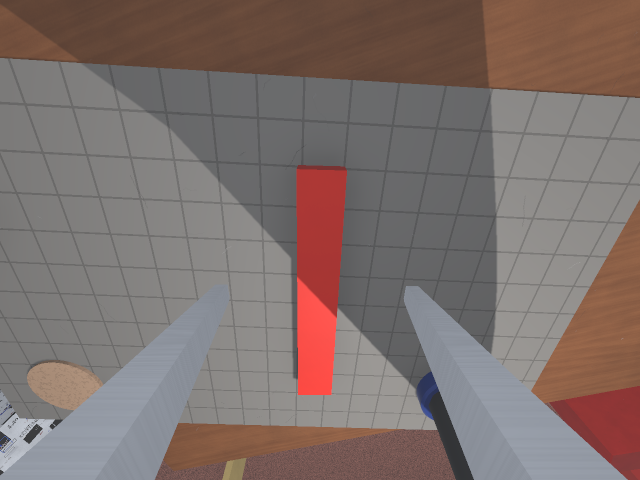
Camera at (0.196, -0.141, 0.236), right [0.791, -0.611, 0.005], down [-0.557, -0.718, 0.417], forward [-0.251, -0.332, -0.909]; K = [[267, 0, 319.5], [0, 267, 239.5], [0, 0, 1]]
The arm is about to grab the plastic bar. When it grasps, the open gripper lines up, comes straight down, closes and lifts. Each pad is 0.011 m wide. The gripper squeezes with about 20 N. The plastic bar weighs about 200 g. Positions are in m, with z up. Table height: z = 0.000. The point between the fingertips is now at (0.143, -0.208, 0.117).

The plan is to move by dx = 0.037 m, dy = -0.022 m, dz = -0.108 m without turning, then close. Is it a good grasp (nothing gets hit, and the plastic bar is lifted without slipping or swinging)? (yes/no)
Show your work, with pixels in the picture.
Open fingertips: (312, 215) and (417, 216)
Their height above the table: 0.009 m
Way in: a finger hits the plastic bar at (311, 224).
Answer: no

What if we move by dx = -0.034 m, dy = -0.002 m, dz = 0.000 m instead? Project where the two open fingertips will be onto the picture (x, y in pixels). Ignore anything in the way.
(188, 323) and (354, 324)
